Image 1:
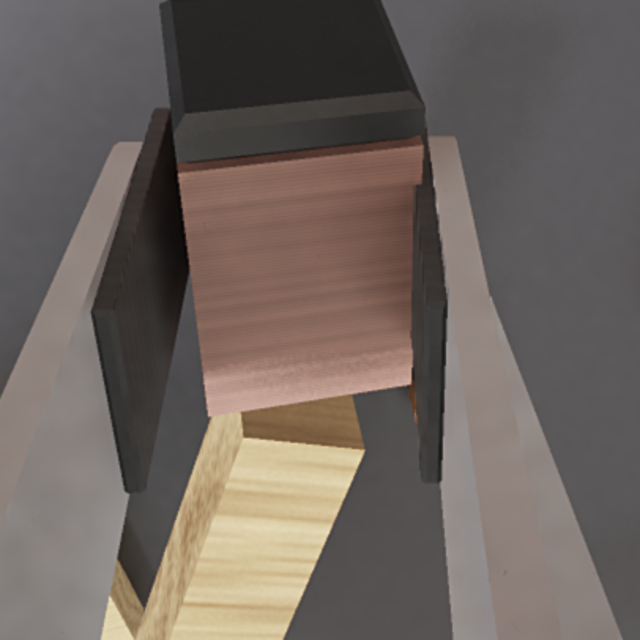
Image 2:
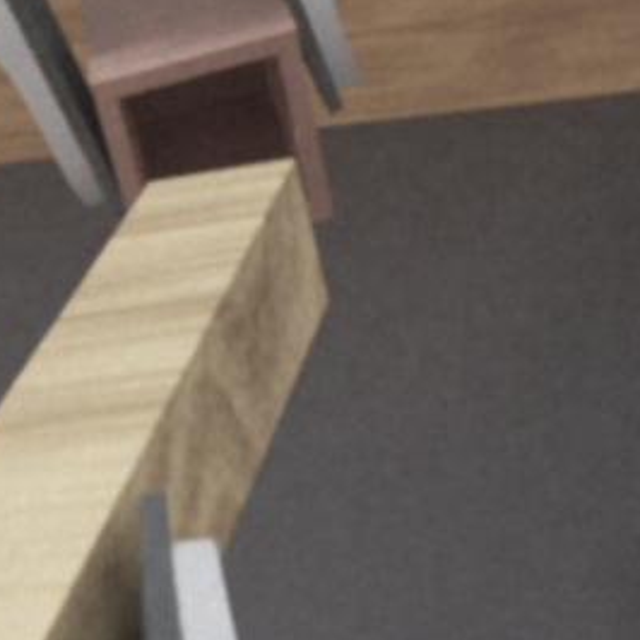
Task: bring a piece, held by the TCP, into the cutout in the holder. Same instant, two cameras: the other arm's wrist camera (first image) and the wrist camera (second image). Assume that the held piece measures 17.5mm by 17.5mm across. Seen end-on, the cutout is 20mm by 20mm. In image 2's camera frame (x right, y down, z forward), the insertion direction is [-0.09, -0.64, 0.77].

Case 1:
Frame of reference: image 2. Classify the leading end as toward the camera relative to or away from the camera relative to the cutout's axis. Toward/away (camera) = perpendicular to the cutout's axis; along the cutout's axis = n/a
Away

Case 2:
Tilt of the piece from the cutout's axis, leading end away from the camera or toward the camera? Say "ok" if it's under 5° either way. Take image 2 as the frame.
Away

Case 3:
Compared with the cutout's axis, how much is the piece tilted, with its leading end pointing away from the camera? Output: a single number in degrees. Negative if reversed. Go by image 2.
7

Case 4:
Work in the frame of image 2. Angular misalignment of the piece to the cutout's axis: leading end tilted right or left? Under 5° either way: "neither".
Right

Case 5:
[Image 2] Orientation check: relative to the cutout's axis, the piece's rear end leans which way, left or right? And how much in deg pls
Left, 19°

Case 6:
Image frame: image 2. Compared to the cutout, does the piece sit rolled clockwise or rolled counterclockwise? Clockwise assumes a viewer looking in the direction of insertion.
Counterclockwise

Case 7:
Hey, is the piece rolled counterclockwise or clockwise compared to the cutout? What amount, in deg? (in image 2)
Counterclockwise, 3°
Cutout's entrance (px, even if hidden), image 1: [296, 326]
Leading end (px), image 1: [297, 400]
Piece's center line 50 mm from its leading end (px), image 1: [209, 626]
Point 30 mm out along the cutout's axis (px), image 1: [302, 465]
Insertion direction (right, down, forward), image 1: [0.04, -0.78, -0.62]
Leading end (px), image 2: [239, 242]
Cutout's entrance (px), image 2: [216, 153]
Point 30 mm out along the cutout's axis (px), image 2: [246, 269]
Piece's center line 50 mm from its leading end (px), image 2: [116, 472]
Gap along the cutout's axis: 18.3 mm
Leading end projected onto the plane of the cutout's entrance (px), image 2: [221, 173]
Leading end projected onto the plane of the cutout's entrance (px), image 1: [293, 311]
